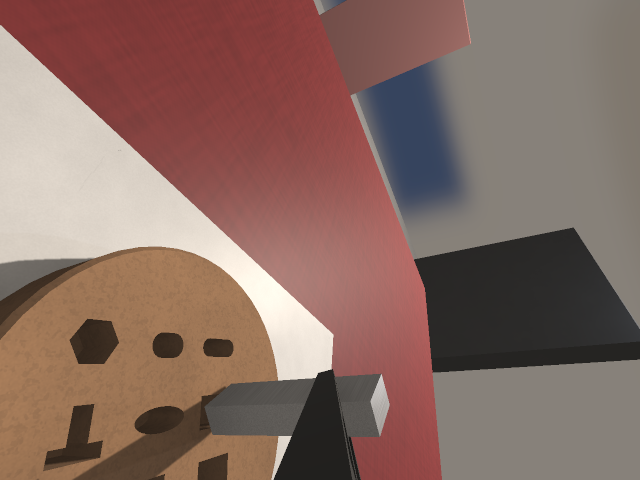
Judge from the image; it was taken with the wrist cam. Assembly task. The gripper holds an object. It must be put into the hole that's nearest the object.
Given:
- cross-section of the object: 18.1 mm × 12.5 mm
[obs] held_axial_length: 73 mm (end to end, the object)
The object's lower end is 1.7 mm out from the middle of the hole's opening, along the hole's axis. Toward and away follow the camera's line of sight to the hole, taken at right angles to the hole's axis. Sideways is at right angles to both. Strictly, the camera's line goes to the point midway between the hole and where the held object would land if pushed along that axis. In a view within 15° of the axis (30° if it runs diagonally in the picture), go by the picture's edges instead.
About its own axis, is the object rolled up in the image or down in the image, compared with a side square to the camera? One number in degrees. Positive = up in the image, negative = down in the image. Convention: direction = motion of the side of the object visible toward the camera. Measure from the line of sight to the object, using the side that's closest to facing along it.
-31
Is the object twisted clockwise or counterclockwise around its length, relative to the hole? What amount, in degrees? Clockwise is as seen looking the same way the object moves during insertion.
counterclockwise, 26°
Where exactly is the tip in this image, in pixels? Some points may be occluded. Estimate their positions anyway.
(222, 407)
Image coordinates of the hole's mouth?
(216, 410)
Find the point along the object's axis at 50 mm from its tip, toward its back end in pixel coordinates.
(323, 404)
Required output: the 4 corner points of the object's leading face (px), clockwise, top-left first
(204, 406), (231, 383), (238, 409), (212, 435)
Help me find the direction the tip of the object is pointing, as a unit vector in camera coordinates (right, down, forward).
[-0.89, 0.22, 0.40]
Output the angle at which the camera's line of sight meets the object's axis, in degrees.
48°
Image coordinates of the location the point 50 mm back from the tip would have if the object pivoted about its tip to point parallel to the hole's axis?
(323, 404)
